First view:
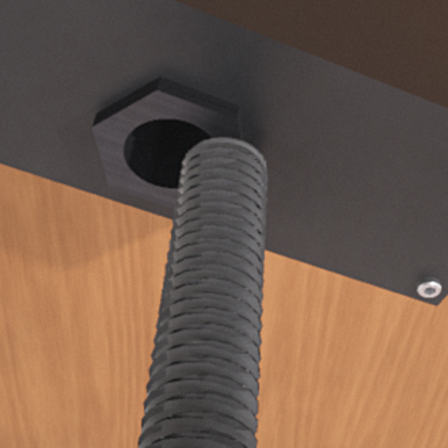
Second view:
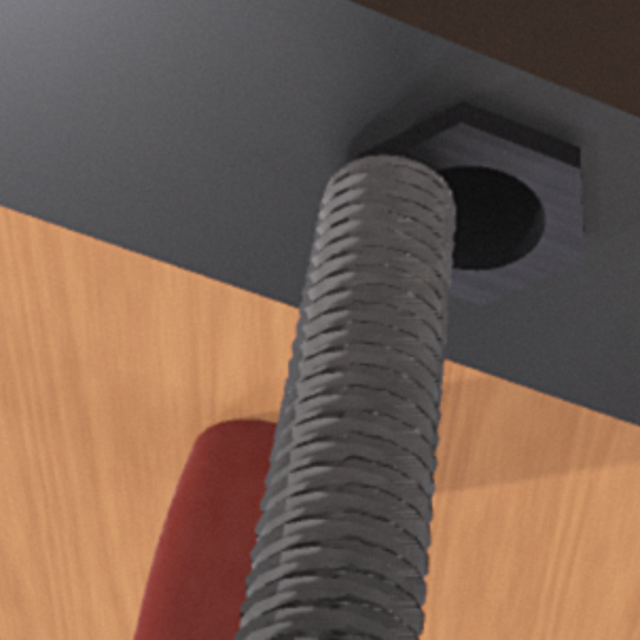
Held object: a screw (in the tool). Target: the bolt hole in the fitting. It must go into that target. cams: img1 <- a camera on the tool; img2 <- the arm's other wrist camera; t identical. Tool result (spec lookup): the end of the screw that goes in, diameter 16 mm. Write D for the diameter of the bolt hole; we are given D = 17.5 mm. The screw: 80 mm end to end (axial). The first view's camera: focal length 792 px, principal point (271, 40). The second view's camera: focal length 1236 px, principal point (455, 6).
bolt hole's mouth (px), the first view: (171, 154)
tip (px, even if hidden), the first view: (225, 166)
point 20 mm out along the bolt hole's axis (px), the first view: (155, 240)
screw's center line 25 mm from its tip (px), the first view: (214, 277)
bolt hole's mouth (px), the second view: (472, 219)
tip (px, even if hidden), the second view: (389, 201)
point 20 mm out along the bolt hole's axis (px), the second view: (464, 354)
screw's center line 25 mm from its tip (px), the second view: (366, 374)
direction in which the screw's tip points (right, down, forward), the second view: [0.05, -0.57, 0.82]
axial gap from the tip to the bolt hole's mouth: 0.2 mm
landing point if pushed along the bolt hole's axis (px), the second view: (389, 200)
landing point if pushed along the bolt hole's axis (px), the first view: (225, 166)
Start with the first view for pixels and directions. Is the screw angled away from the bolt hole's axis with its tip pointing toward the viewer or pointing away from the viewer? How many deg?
0 degrees
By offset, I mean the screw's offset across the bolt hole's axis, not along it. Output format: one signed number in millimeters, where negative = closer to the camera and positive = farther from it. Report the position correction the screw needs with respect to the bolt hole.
-1.2
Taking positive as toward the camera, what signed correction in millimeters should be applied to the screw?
+1.2 mm
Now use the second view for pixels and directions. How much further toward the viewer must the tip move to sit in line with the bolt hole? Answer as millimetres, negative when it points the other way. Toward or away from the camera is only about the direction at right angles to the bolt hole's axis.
-1.9
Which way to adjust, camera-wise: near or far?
Far.
